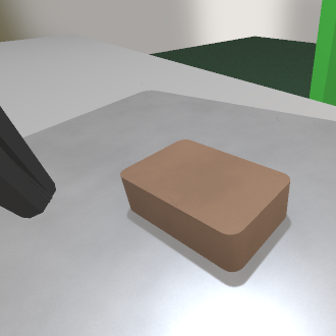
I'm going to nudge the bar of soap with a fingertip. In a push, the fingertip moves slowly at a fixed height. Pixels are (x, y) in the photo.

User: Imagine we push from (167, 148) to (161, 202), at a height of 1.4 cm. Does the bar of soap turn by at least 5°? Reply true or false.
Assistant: true
